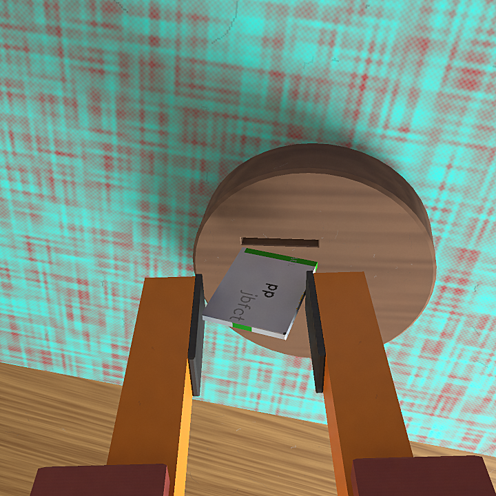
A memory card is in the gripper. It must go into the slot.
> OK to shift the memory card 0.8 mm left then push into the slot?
Not yet. Tilt the memory card's rear end 11.2 deg right and 2.1 deg closer to the camera, pivoting on its leading end. Roll it 2.6 deg counterclockwise, as seen from its rear end. Then make that move, and push it straight in.
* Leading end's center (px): [279, 256]
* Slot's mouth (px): [279, 242]
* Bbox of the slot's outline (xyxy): [240, 237, 318, 246]
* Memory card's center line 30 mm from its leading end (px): [245, 322]
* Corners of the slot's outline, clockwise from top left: [240, 237], [318, 240], [318, 246], [241, 244]
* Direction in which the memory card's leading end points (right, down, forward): [0.34, -0.58, 0.74]
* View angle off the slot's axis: 36.7 deg
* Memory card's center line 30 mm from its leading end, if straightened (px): [266, 325]
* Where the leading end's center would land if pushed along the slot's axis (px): [281, 243]
